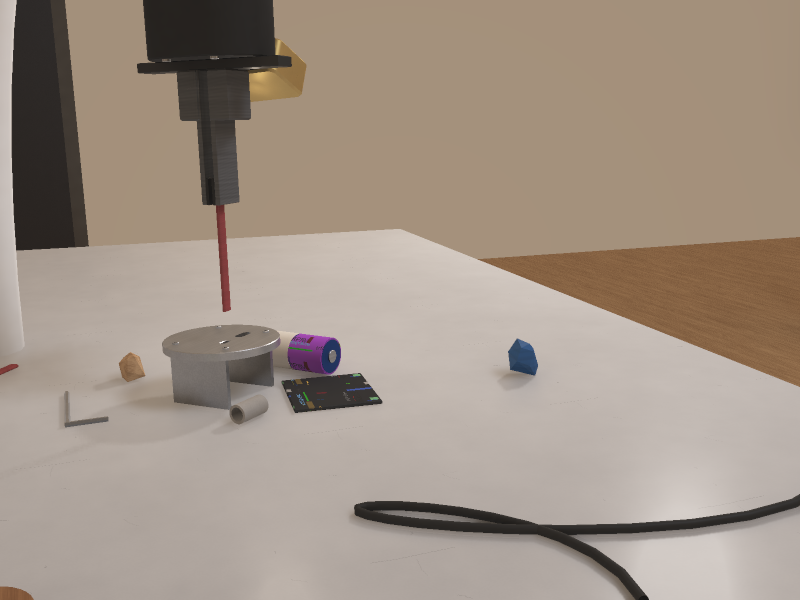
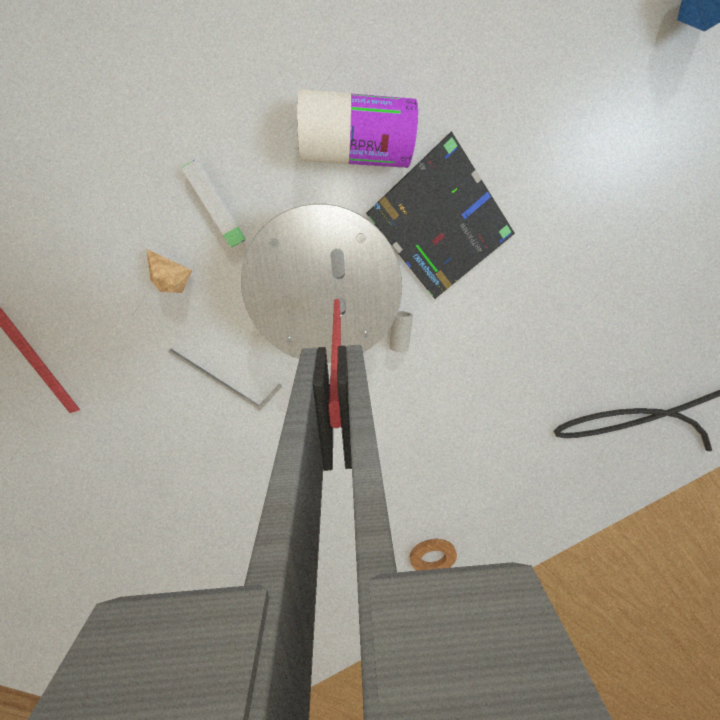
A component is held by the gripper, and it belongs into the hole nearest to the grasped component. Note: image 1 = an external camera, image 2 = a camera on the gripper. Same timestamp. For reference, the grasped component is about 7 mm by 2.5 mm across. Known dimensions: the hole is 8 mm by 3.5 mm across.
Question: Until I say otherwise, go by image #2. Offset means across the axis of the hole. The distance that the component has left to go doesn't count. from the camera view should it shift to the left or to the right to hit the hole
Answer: to the right
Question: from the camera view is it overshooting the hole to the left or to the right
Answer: to the left
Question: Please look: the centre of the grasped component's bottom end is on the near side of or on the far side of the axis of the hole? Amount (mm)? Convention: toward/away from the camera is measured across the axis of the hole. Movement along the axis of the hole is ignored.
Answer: near side, 5.9 mm
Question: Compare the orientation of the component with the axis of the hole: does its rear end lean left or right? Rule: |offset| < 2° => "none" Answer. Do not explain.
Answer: none
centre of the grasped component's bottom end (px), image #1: (226, 310)
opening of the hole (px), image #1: (224, 341)
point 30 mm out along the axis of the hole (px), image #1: (221, 295)
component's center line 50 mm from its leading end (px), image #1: (221, 232)
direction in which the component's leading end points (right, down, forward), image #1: [0.02, 0.98, 0.20]
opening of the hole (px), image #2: (341, 307)
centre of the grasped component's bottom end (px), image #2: (337, 306)
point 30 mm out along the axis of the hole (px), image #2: (341, 329)
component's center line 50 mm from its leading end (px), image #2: (336, 359)
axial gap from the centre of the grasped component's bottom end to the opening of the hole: 18.9 mm
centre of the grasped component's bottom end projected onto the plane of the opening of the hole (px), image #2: (337, 295)
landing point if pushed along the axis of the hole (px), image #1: (228, 339)
